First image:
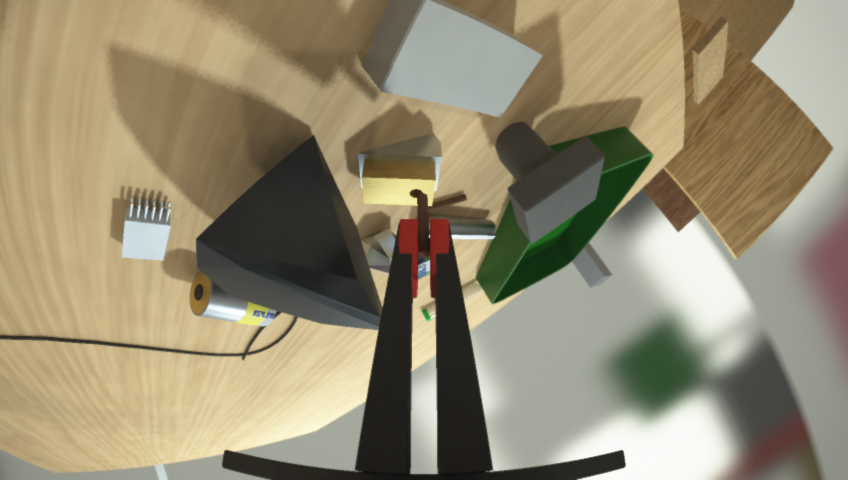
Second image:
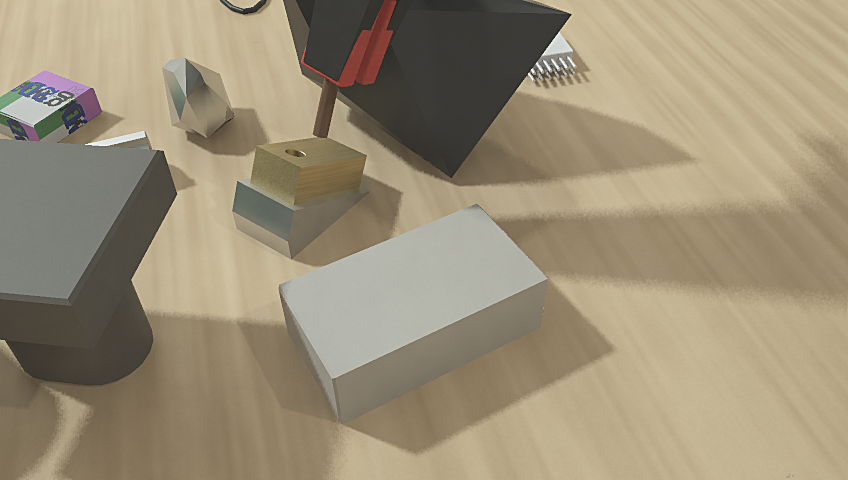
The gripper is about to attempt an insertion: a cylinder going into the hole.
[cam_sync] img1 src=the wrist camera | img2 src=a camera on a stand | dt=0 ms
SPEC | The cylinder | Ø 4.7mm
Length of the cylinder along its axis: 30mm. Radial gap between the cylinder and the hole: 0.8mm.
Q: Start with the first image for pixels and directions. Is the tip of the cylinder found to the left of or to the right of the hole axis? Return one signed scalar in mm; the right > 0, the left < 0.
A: 2.8

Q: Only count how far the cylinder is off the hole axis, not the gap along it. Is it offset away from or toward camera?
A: Toward
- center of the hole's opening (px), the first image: [416, 193]
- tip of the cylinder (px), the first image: [422, 196]
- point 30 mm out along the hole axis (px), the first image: [415, 247]
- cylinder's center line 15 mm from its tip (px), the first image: [423, 223]
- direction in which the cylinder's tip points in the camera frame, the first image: [-0.03, -0.83, 0.56]
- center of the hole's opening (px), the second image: [295, 153]
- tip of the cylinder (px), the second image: [320, 135]
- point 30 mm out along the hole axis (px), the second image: [313, 61]
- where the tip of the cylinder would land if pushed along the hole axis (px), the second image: [313, 164]
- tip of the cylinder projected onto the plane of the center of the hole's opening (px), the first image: [422, 180]
